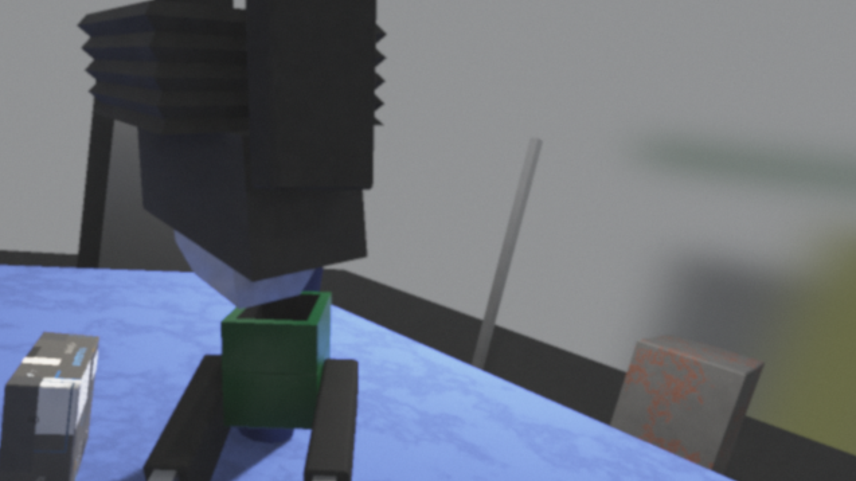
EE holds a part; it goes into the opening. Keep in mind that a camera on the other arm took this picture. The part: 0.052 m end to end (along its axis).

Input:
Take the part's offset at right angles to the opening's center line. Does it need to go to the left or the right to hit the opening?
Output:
right
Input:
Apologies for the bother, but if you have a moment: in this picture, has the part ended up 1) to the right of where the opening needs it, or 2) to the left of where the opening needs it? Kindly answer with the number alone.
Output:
2
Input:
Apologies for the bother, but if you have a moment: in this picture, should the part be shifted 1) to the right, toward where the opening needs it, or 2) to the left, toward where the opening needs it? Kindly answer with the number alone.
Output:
1
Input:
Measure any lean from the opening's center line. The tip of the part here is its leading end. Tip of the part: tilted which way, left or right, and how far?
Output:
2.0° to the right
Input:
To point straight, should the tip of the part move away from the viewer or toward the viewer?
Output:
toward
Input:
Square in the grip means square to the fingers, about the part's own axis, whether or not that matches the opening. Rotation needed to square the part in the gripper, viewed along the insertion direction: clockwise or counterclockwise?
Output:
Clockwise
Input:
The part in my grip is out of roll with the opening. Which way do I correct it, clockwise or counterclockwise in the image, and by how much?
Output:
Clockwise, by 39.1°.
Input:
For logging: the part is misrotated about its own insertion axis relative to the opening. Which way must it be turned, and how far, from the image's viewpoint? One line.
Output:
clockwise 39.1 degrees
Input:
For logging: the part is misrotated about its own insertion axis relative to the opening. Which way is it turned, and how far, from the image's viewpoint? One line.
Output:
counterclockwise 39.1 degrees
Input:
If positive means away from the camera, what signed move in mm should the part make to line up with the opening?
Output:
+33 mm
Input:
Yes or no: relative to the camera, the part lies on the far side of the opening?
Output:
No
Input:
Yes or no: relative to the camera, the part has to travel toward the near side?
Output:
No
